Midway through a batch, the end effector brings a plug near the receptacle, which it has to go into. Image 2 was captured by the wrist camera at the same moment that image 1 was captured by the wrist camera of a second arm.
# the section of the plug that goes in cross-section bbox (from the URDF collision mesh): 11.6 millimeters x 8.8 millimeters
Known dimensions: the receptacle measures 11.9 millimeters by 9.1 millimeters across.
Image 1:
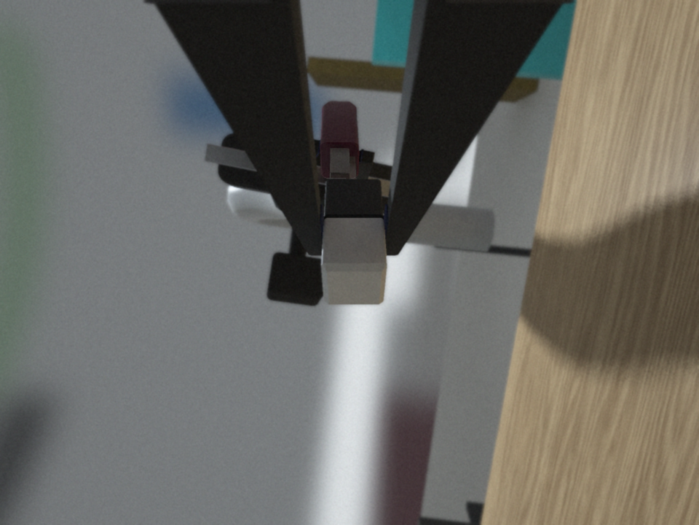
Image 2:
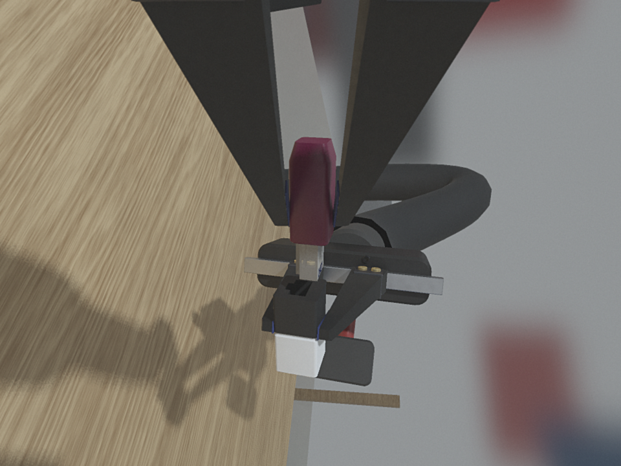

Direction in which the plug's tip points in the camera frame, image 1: [0.02, 0.73, -0.68]
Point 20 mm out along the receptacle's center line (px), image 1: x=352, y=163
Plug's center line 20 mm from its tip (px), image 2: x=312, y=224
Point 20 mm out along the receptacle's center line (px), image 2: x=300, y=240
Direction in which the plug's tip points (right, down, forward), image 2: [-0.01, 0.92, 0.39]
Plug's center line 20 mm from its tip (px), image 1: x=339, y=154
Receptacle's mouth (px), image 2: x=300, y=287
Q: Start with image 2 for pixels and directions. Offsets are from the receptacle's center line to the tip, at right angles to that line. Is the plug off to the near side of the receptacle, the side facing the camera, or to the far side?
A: near
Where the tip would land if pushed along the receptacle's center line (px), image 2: x=311, y=289
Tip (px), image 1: x=339, y=187
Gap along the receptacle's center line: 7 mm
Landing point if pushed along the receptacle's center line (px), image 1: x=339, y=201
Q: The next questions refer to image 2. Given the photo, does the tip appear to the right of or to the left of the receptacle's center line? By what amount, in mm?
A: 4 mm right
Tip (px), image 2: x=311, y=273
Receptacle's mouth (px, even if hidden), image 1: x=353, y=201
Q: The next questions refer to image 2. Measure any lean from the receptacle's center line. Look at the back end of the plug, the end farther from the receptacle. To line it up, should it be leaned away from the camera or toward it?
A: Away
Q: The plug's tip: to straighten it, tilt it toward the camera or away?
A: Toward, by 2°.
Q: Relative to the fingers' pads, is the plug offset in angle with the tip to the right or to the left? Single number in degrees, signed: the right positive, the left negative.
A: -1
